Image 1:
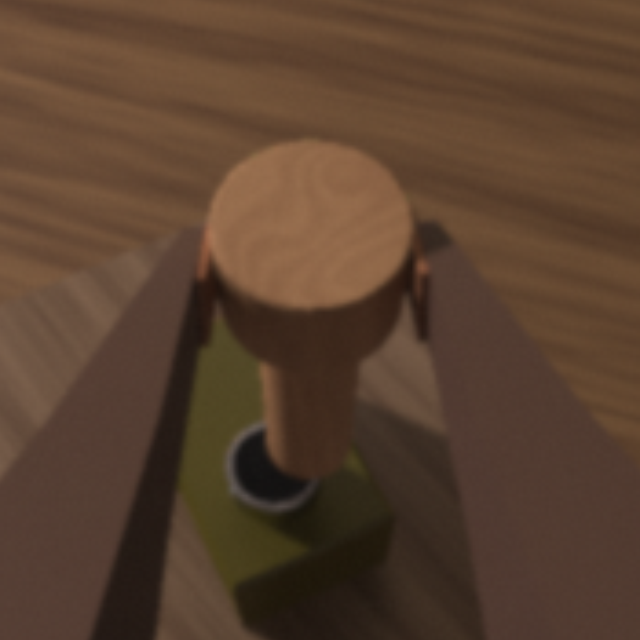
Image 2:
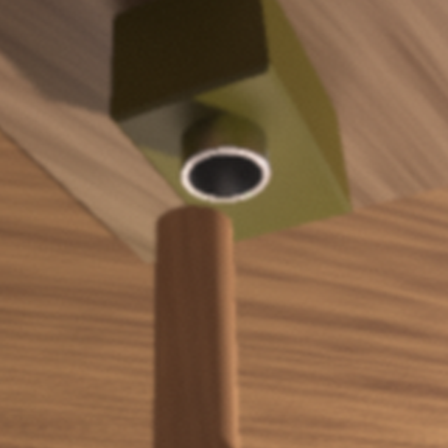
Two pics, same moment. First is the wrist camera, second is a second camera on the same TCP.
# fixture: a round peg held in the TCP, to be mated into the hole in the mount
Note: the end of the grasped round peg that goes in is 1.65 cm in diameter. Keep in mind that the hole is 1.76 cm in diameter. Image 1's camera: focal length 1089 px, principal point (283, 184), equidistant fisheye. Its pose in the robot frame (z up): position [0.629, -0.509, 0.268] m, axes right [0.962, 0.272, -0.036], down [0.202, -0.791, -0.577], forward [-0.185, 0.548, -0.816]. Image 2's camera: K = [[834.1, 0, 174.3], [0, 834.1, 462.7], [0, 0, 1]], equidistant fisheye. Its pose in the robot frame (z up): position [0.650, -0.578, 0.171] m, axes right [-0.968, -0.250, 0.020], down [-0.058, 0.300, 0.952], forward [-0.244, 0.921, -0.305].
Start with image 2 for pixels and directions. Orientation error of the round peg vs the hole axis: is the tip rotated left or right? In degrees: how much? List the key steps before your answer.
Tip at (193, 226)
30 mm back along its center line: (194, 351)
If it were straight, that would be at (197, 351)
The difference has a component of 2.8 px left
At about 4.99 px/mm, that's 2.8 / 4.99 = 0.6 mm
Its back end leans asin(0.6 / 30) = 1° that way, so its tip points right
Final answer: 1 deg right
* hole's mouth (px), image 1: (273, 464)
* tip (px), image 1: (309, 439)
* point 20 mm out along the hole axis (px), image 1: (269, 427)
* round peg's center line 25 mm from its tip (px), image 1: (310, 386)
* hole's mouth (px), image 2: (225, 176)
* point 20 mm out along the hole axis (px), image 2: (230, 250)
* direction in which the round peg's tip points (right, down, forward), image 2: [0.00, -0.95, 0.30]
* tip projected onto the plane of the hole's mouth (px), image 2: (191, 176)
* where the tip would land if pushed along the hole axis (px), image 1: (310, 464)
